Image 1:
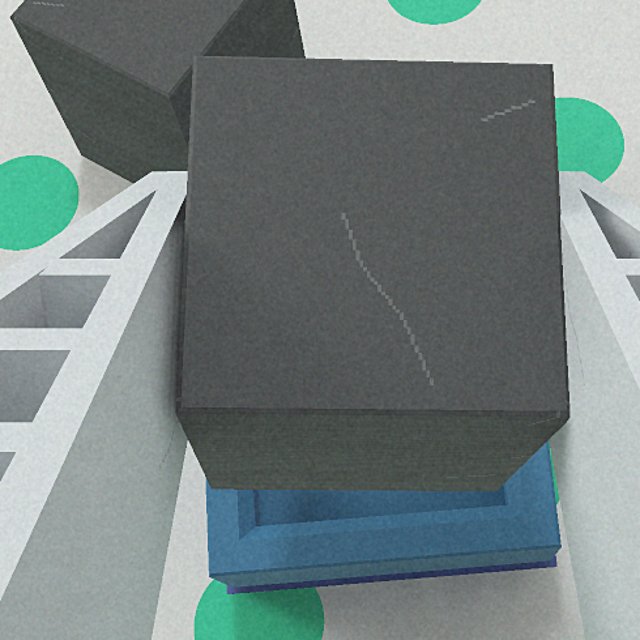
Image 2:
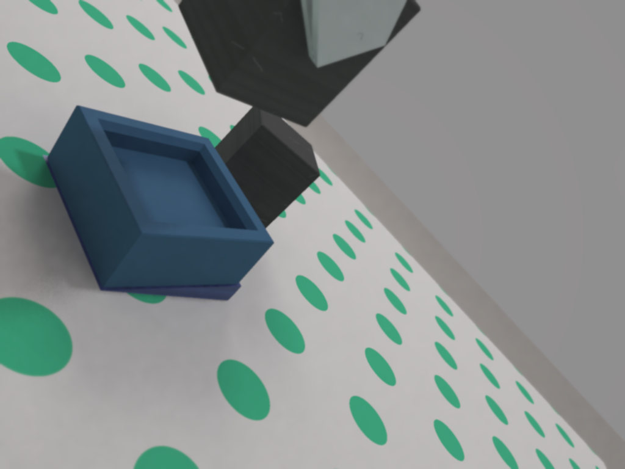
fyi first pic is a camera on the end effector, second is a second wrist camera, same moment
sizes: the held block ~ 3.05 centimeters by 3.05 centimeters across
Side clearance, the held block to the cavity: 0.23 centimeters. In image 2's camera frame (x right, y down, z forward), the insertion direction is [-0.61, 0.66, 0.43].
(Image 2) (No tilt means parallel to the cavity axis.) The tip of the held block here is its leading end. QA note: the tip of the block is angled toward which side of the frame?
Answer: Left
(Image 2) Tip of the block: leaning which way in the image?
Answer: Left
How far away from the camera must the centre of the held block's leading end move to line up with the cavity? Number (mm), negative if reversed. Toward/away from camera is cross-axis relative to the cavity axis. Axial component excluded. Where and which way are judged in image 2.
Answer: 3.3
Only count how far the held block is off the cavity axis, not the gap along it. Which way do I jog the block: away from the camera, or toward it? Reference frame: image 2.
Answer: away
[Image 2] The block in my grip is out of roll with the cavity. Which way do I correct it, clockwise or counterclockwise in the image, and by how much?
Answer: Counterclockwise, by 4°.
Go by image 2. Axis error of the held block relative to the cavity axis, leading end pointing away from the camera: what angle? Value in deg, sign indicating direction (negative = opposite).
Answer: 5
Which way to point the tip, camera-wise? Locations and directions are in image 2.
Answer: Toward the camera.
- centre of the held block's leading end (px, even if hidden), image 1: (354, 352)
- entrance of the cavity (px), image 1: (370, 388)
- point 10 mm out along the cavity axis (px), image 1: (366, 372)
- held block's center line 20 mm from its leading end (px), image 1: (363, 301)
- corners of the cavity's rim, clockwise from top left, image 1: (241, 282), (481, 260), (508, 503), (253, 524)
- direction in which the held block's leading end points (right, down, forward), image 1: [-0.05, 0.32, 0.95]
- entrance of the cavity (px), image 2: (181, 176)
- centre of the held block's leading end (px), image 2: (243, 69)
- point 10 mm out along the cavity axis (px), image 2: (199, 151)
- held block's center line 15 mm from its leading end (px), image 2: (280, 24)
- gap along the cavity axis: 37.7 mm
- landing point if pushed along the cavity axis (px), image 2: (169, 175)
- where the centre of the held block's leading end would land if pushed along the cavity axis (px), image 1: (374, 419)
